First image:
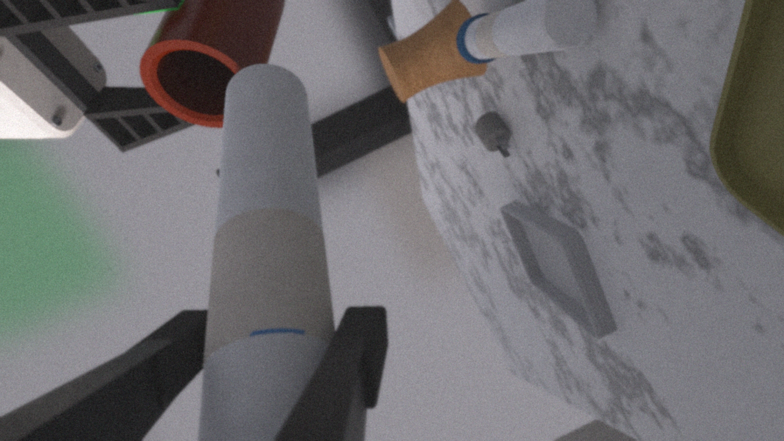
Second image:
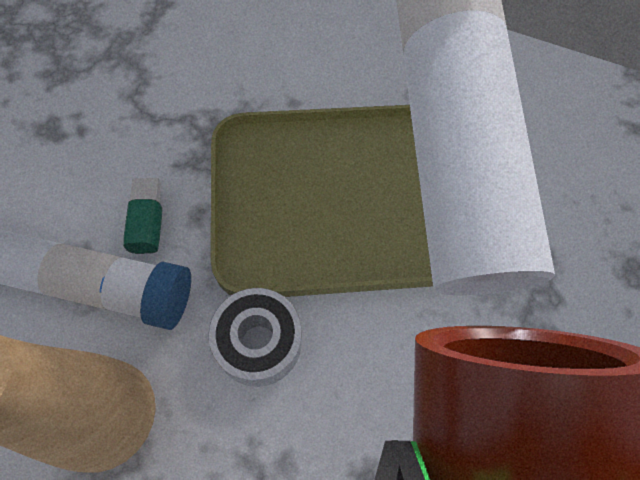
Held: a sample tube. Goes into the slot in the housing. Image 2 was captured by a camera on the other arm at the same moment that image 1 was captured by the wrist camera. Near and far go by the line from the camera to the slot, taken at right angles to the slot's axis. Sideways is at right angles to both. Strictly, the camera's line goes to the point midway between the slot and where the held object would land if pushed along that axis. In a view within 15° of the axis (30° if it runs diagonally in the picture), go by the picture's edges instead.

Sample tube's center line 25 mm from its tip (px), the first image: (268, 142)
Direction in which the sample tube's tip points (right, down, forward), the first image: [-0.18, -0.73, 0.66]
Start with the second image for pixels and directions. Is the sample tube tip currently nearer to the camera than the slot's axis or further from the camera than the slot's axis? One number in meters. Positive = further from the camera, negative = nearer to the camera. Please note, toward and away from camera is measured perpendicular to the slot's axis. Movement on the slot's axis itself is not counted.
0.0272
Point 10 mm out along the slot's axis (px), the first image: (191, 107)
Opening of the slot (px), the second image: (529, 344)
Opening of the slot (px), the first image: (199, 88)
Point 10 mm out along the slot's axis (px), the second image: (530, 290)
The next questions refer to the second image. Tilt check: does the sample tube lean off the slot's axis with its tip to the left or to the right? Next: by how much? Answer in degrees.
10° right
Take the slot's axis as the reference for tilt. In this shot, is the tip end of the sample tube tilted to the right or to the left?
It's tilted to the right.
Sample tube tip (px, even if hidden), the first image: (267, 98)
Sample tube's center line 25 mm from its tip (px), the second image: (477, 190)
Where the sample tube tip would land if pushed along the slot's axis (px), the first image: (271, 82)
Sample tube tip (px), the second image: (492, 286)
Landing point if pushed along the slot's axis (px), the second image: (492, 320)
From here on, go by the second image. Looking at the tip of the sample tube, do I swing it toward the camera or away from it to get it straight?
Away
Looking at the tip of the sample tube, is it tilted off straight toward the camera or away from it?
Toward
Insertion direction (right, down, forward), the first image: [0.05, -0.83, 0.55]
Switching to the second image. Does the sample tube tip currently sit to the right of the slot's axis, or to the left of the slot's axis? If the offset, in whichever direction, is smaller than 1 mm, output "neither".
Left
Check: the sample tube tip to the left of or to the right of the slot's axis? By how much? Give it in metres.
0.0073 m left
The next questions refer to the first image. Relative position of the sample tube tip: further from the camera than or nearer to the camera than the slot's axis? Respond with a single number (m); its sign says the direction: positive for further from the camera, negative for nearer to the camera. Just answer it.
-0.0164
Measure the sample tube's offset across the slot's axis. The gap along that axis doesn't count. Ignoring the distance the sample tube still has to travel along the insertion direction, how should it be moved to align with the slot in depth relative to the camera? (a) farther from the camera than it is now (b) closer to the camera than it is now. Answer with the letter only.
a
